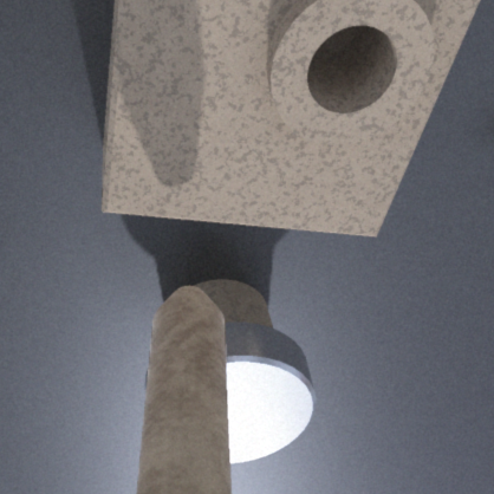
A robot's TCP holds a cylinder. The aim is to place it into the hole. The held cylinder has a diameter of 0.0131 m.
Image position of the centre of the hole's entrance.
x=351, y=71

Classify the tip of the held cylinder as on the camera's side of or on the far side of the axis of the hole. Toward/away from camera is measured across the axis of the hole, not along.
Far side

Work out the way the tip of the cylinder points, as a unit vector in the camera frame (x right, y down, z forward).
[0.01, -0.63, 0.77]

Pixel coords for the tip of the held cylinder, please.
x=189, y=300

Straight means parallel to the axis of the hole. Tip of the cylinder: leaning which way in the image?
Right

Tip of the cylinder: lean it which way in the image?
Left

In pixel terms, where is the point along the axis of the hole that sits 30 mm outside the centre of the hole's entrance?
x=407, y=179

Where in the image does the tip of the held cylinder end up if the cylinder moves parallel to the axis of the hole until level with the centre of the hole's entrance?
x=186, y=276

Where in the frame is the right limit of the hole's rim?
x=396, y=57

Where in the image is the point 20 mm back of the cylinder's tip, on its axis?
x=187, y=369

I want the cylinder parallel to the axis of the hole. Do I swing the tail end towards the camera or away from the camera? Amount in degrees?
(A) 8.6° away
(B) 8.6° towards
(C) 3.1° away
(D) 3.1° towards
A

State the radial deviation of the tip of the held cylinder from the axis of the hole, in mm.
48
